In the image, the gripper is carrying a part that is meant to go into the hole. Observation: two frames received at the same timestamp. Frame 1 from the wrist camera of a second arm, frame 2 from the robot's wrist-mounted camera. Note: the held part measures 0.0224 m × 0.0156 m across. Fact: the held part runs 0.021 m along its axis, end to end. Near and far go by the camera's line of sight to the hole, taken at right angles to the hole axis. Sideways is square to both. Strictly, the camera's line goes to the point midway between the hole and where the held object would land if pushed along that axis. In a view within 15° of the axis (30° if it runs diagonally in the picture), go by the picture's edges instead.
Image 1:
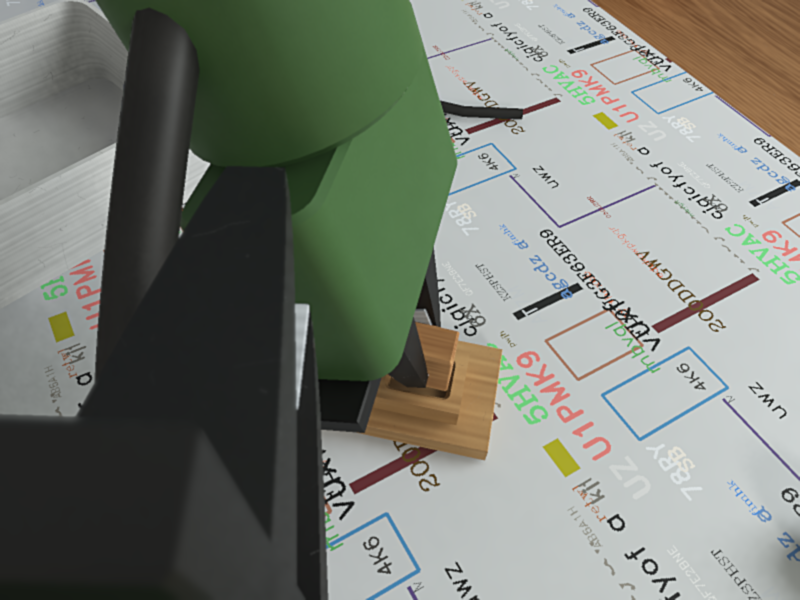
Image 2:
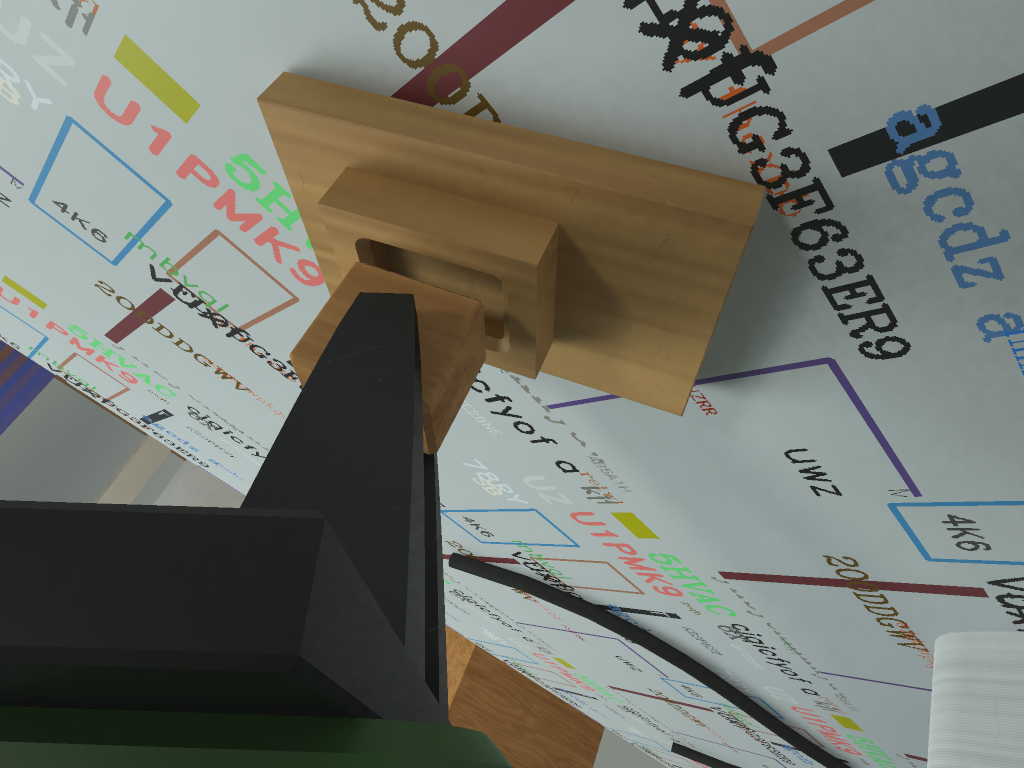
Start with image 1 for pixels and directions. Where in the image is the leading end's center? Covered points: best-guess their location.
(423, 369)
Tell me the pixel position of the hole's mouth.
(420, 373)
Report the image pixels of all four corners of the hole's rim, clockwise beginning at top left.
(396, 350), (452, 362), (445, 396), (387, 384)
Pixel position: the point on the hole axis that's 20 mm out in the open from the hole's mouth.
(424, 345)
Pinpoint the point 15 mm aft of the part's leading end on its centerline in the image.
(425, 349)
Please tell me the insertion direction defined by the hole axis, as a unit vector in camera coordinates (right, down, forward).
[-0.04, 0.60, 0.80]
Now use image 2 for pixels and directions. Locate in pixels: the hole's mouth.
(434, 298)
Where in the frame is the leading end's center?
(424, 308)
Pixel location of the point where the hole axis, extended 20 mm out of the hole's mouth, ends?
(377, 393)
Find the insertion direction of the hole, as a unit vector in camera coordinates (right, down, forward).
[0.37, -0.78, 0.50]
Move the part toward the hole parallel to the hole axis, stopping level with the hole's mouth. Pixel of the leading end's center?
(430, 299)
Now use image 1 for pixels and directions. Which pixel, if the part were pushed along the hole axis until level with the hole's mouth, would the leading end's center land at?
(422, 372)
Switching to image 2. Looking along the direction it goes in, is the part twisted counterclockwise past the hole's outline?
No.
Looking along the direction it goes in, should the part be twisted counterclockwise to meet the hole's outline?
Yes.
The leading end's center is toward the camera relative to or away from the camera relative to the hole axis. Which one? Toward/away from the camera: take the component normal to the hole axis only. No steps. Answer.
Away
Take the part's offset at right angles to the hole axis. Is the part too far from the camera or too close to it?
Too far from the camera, by 0.8 mm.
